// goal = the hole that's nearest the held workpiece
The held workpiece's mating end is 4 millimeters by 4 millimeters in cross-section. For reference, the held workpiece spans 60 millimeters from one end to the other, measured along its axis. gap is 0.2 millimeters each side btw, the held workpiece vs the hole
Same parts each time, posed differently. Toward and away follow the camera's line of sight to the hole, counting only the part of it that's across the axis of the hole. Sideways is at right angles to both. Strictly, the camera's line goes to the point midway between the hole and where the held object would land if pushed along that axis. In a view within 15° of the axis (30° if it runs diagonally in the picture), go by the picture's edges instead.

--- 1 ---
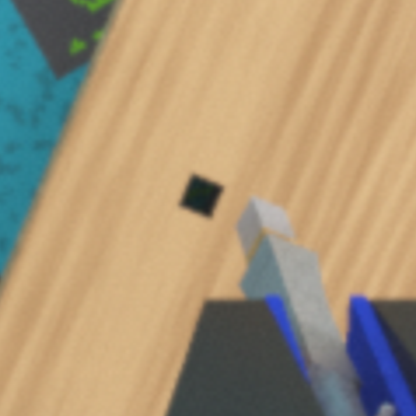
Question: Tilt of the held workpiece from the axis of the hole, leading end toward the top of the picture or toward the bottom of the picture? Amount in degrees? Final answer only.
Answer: 15° up
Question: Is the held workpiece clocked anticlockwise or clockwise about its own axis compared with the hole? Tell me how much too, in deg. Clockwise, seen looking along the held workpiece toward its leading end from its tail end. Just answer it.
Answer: 1° clockwise
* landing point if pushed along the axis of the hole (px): (208, 190)

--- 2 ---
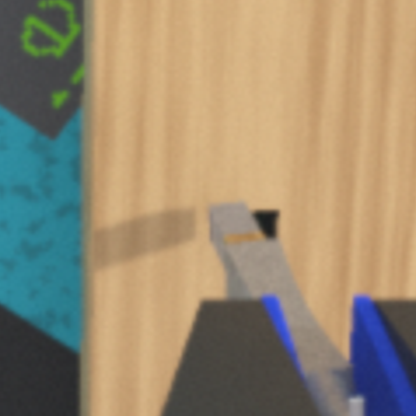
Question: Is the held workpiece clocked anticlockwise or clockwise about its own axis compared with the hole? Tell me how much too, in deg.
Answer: 5° anticlockwise
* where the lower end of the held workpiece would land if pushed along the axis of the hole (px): (221, 212)

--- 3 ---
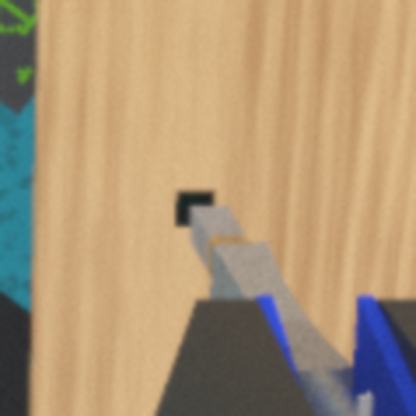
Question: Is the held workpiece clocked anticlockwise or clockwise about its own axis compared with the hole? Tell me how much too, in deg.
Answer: 1° anticlockwise
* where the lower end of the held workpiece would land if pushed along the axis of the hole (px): (197, 184)

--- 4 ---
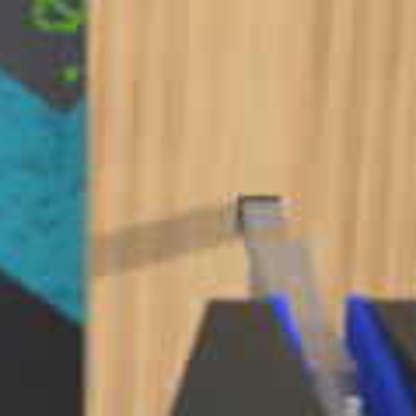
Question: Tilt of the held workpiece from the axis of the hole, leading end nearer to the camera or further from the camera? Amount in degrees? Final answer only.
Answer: 0°
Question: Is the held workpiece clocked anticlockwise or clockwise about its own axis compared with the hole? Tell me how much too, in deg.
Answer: 0°
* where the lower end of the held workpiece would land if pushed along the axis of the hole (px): (258, 214)

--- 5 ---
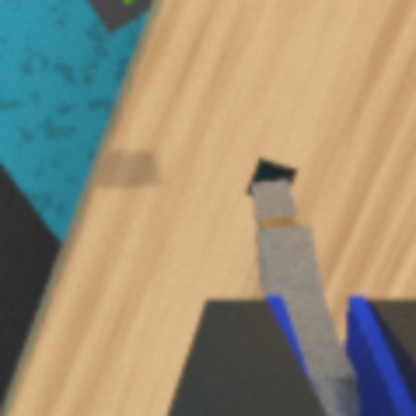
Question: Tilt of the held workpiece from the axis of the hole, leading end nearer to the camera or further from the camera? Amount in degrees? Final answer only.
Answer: 2° nearer
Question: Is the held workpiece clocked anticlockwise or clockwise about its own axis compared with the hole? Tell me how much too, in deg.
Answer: 26° anticlockwise
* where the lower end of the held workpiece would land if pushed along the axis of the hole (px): (264, 176)

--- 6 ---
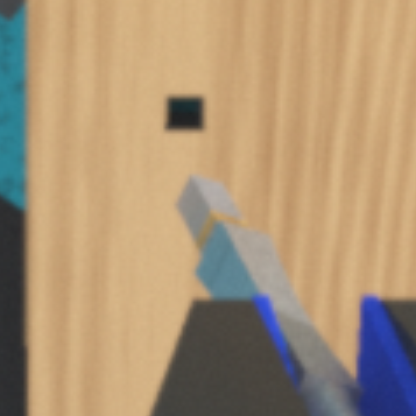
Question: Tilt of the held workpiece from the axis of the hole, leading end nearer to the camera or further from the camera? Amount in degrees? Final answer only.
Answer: 2° nearer
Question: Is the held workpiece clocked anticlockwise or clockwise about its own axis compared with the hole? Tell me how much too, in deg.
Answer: 23° clockwise
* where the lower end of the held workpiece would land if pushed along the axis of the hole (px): (183, 123)

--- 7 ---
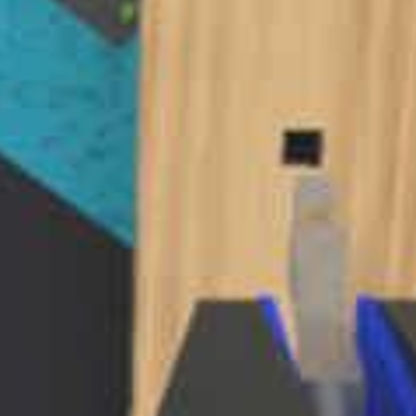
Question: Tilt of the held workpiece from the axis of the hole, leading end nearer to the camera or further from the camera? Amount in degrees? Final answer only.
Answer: 2° nearer
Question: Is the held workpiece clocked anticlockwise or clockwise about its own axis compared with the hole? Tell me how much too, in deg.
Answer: 0°
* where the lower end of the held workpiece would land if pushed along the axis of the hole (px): (302, 148)

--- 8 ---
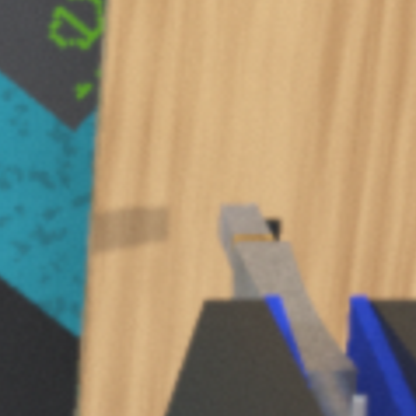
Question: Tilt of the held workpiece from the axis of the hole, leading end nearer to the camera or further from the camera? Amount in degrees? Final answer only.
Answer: 1° nearer
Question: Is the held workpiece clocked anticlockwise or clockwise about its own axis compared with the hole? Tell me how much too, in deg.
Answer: 3° anticlockwise
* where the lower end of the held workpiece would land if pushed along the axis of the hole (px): (232, 206)
